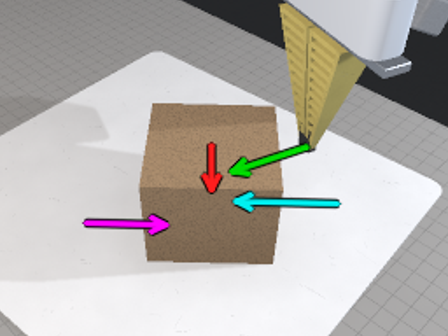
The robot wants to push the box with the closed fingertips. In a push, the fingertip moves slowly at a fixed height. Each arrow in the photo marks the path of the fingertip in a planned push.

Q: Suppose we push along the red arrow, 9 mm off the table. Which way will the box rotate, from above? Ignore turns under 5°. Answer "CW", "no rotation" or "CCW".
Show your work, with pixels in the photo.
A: The push goes from (211, 145) to (211, 189).
In the photo, it goes mostly down.
The center of mass is at (212, 182). Projected to the push's height, it's at (211, 209).
The push's line passes through the center of mass.
Pushing down, through the center of mass, slides it with almost no turn.
Answer: no rotation
